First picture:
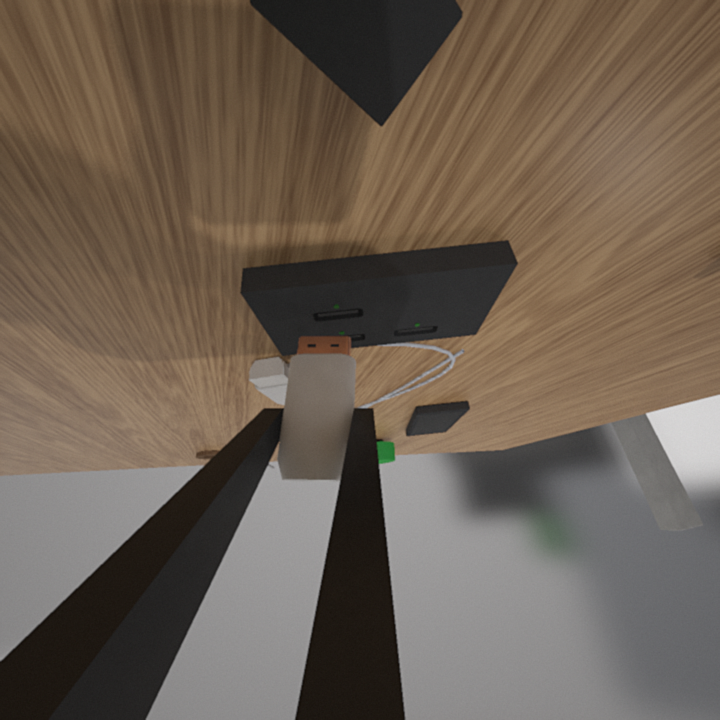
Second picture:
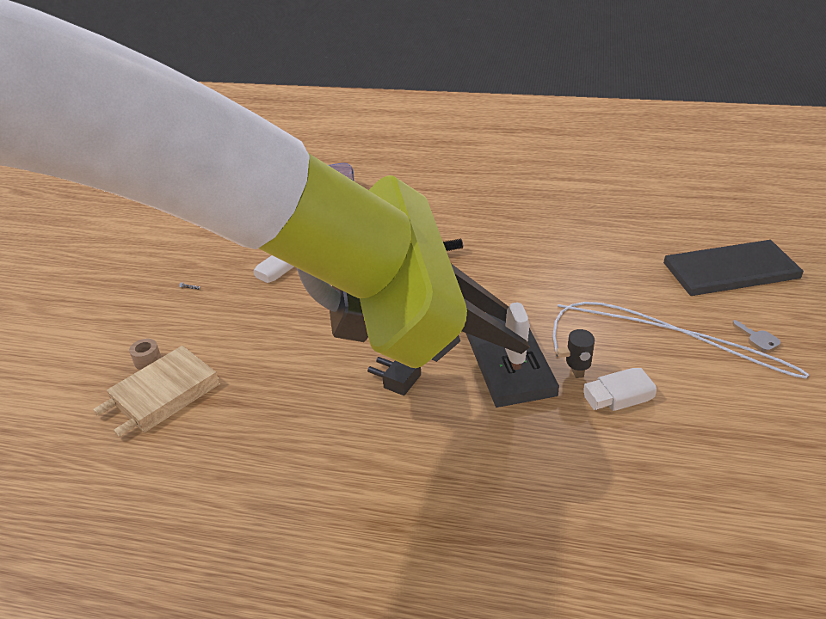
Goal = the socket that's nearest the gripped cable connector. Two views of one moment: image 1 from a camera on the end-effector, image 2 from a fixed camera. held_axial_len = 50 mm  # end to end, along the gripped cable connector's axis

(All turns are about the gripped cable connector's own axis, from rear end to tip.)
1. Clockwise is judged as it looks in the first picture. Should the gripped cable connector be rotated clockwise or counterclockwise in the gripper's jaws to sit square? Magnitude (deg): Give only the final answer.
0°
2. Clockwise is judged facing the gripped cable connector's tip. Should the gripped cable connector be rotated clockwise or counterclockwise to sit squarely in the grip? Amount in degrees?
0°
